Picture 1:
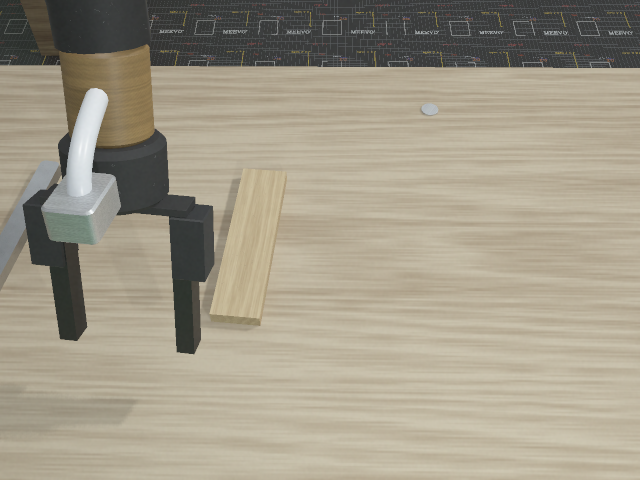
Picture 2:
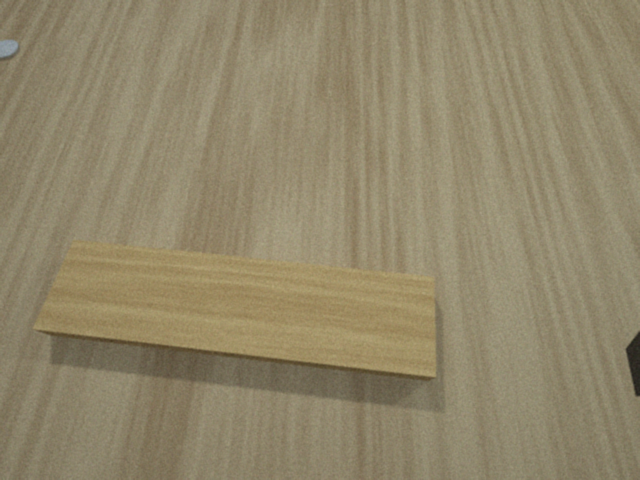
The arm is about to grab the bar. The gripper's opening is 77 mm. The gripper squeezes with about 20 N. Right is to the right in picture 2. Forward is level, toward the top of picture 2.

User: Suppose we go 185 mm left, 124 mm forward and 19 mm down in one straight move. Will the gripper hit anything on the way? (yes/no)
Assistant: no
